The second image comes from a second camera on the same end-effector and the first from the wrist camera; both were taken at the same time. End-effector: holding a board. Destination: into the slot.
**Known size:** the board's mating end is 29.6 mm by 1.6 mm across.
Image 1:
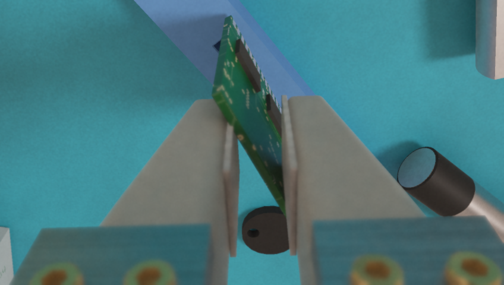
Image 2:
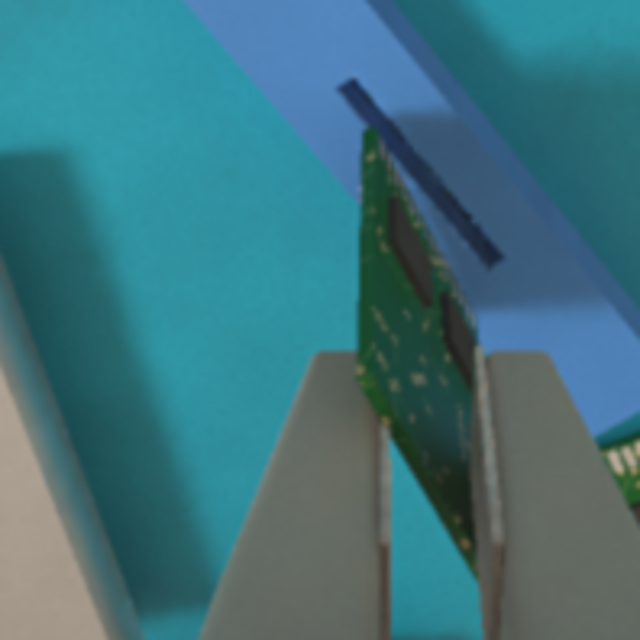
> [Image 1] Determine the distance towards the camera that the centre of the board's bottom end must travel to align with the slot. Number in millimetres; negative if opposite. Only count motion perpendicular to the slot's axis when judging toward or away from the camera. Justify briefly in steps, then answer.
Image 1: leading end at [257, 71], slot at [257, 88]
Image 2: leading end at [420, 225], slot at [422, 176]
Let g be the gap along the axis, d the offset away from image 1's camera, and s the offset to the right in image 1
s ≈ 0.1 mm
In image 1 it looks -4.1 mm out along the axis: 0.45 g + 0.89 d = -4.1
In image 2 it looks 5.7 mm out along the axis: 0.52 g - 0.85 d - 0.07 s = 5.7
Solving: g = 1.9 mm, d = -5.6 mm
Answer: -5.6

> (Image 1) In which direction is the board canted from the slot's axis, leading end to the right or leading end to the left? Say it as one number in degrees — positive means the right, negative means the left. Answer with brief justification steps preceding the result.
Leading end at [257, 71]
30 mm back along its center line: [259, 133]
If it were straight, that would be at [259, 139]
The difference has a component of 0.4 px to the right
At about 5.45 px/mm, that's 0.4 / 5.45 = 0.1 mm
Its tail end leans asin(0.1 / 30) = 0° that way
Answer: 0

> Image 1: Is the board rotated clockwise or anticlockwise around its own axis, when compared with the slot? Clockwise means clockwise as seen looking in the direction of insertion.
Clockwise

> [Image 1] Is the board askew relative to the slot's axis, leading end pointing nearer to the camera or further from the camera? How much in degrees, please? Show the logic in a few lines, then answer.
If it were straight, the board would be seen about 24° from end-on
It's seen about 22° from end-on
Its tail end leans 24 - 22 = 2° nearer to the camera, so its leading end points further from the camera
Answer: Further, 2 degrees

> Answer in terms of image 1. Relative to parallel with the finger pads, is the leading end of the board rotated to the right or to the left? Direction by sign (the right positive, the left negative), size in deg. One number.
0

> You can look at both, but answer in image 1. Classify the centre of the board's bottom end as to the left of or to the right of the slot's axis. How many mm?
Right, 0.1 mm

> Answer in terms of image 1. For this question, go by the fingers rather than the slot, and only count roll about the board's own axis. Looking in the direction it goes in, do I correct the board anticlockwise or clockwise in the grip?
clockwise

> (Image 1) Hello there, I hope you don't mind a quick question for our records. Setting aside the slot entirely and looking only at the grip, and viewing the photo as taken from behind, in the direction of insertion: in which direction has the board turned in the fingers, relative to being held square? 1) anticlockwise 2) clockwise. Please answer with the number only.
1
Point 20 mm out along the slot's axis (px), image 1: [258, 131]
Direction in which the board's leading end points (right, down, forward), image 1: [0.00, -0.51, 0.86]
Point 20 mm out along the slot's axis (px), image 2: [429, 277]
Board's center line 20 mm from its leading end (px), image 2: [426, 339]
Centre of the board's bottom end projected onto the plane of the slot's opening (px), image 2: [420, 216]
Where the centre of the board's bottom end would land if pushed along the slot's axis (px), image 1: [257, 68]

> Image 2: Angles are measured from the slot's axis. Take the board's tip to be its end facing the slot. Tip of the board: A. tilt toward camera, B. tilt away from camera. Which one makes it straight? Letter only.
B

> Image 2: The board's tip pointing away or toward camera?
toward
